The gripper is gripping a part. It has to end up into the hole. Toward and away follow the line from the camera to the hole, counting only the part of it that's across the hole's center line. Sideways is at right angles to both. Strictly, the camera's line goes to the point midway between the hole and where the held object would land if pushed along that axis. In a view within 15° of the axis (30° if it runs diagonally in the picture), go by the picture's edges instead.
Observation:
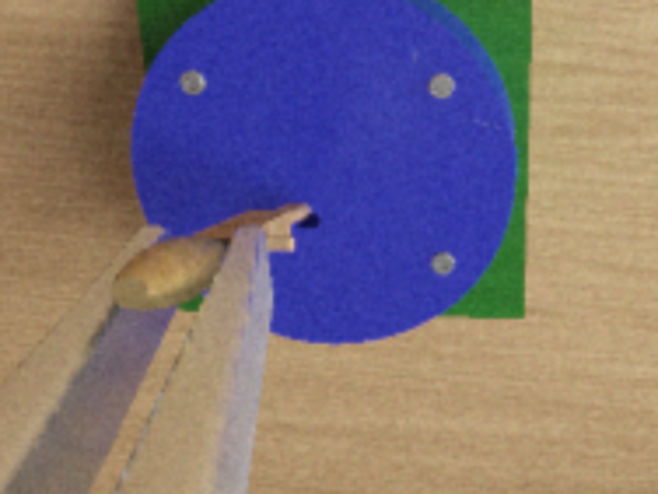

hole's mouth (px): [305, 220]
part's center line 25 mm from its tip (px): [250, 232]
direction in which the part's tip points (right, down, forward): [0.11, -0.12, 0.99]
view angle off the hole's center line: 26°
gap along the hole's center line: 2.3 mm
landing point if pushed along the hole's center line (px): [300, 204]

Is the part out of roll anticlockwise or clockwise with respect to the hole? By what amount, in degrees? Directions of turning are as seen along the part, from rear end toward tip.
Hard to tell from this view: probably between 18° clockwise and 19° anticlockwise. I'd look again from closer, or from another side.

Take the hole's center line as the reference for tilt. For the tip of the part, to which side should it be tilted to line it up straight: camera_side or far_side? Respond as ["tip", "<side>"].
["tip", "camera_side"]

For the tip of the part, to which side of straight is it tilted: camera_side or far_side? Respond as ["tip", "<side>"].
["tip", "far_side"]

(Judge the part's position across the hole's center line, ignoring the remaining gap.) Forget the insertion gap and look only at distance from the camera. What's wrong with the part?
Too close to the camera.

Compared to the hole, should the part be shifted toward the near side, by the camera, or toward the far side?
Toward the far side, 2.4 mm.

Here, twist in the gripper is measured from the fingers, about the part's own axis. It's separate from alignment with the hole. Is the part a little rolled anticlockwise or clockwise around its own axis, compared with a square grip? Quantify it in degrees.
Hard to tell from this view: somewhere between 29° clockwise and 8° anticlockwise. A closer look or another angle would help.

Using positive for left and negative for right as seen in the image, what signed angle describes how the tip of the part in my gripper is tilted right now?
-10°

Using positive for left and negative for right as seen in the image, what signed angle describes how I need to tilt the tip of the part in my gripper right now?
10°
